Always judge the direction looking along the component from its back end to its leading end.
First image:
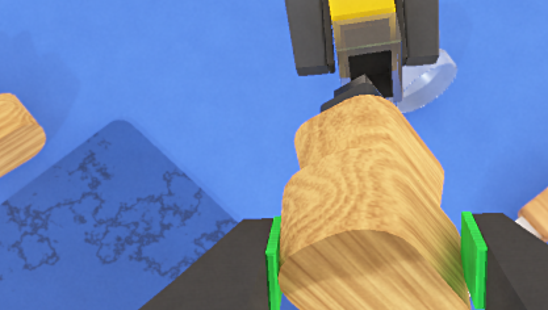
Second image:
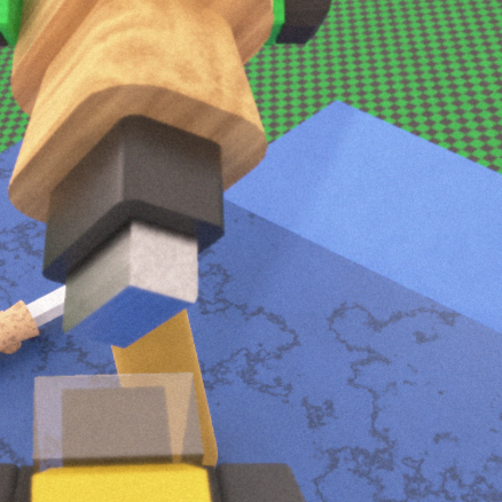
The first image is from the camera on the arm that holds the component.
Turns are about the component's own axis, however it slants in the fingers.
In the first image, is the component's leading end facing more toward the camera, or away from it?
away
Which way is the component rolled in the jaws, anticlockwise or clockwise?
anticlockwise
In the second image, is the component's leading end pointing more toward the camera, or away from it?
toward
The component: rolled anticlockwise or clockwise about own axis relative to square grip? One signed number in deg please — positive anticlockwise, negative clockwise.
+32
